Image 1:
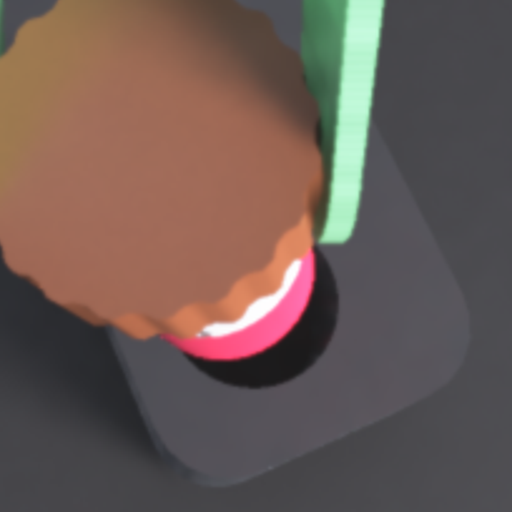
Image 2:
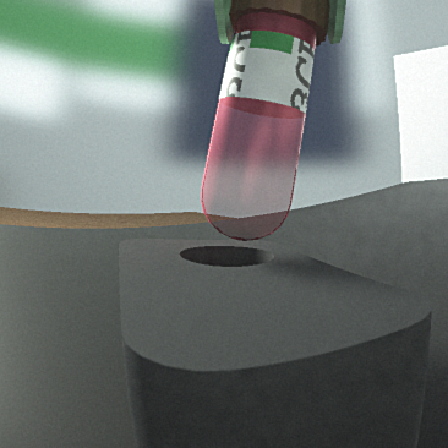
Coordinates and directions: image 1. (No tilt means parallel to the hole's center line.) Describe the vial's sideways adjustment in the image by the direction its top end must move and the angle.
Right, 9°
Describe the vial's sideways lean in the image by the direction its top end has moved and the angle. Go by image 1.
Left, 9°
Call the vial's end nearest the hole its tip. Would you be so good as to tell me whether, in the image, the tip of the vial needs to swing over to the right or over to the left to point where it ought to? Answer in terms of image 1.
It needs to swing 9° over to the left.
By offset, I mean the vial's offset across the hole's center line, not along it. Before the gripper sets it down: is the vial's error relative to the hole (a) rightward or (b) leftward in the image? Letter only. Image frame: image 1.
b
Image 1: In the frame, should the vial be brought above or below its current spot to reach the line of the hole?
Below
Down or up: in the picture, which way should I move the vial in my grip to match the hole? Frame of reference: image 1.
down
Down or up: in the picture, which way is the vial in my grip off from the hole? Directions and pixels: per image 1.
up
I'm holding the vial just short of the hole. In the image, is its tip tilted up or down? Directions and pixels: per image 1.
Up
